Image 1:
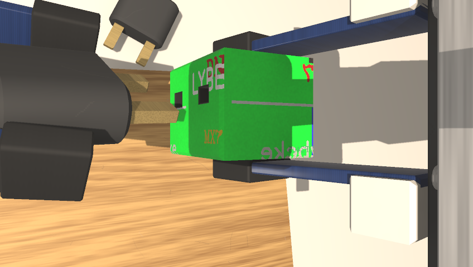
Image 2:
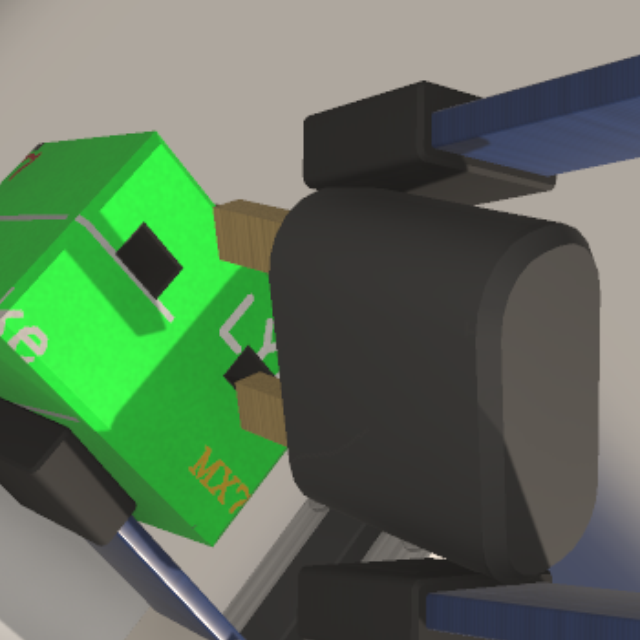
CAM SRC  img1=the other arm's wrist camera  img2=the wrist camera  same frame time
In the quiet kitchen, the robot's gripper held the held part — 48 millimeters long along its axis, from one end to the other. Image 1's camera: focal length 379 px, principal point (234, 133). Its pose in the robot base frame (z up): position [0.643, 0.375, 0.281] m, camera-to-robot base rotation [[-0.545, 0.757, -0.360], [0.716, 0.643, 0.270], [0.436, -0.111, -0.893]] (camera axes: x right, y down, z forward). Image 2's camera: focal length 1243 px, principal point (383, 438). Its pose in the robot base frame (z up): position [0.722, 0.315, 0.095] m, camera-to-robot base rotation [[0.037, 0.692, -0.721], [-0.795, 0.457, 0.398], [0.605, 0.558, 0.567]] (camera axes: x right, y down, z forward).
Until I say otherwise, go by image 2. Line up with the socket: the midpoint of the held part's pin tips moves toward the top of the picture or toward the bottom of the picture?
Down
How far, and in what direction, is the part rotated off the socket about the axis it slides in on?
29 degrees clockwise
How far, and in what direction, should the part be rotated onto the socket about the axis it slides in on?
29 degrees counterclockwise
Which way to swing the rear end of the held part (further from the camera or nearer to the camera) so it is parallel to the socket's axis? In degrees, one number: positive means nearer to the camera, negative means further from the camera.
7
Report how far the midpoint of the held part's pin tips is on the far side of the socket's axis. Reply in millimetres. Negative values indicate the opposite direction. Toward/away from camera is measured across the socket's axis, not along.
-1.7
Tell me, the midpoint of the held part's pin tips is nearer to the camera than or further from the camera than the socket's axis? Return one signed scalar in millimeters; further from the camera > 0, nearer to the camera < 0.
-1.7
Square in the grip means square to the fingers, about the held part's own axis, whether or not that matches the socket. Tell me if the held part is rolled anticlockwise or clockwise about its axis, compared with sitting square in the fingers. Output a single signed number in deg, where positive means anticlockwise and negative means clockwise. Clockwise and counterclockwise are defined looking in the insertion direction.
23
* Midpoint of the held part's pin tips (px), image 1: (158, 97)
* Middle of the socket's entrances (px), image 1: (190, 97)
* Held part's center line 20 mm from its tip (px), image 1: (96, 95)
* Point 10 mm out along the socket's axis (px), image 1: (160, 96)
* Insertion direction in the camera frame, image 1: [0.88, 0.00, 0.48]
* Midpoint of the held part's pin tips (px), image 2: (237, 316)
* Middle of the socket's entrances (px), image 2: (203, 323)
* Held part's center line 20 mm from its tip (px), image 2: (353, 353)
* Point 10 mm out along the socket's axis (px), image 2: (248, 327)
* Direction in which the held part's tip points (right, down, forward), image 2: [-0.72, -0.27, 0.64]
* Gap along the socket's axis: 10.0 mm
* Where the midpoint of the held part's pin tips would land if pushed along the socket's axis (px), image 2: (193, 312)
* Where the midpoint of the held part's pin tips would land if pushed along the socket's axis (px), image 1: (187, 98)
